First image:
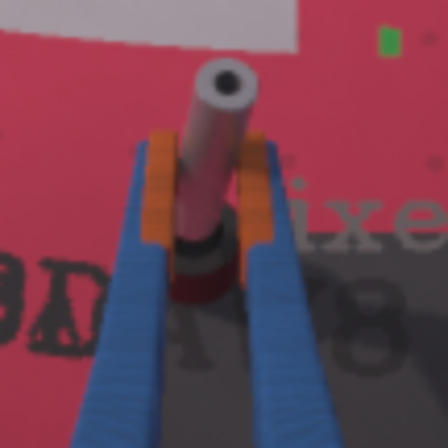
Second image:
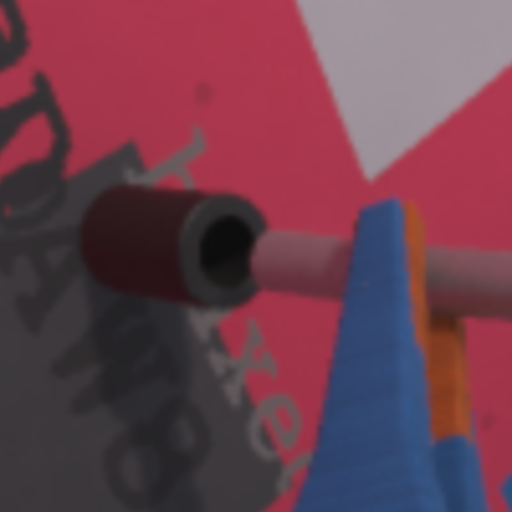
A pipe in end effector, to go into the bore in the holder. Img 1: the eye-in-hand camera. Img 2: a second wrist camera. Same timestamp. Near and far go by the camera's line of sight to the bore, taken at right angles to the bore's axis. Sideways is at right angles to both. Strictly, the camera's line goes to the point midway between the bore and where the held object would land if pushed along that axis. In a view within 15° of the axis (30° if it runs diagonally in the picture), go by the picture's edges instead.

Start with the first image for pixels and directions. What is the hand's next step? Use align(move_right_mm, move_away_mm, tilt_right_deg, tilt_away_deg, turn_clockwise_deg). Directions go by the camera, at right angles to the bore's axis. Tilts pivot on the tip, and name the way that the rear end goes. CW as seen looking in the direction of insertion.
align(-0.1, 0.6, -7, -5, 0)
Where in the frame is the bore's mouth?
(193, 230)
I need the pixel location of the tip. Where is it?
(192, 217)
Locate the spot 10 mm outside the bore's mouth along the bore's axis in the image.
(192, 215)
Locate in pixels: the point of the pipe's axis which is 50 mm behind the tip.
(225, 92)
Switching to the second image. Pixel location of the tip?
(272, 260)
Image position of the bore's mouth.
(228, 252)
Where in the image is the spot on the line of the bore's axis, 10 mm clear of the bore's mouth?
(271, 257)
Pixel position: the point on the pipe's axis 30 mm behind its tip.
(441, 280)
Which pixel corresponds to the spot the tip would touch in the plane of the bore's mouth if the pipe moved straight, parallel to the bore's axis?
(226, 254)
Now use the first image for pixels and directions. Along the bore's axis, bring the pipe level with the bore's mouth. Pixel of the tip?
(193, 233)
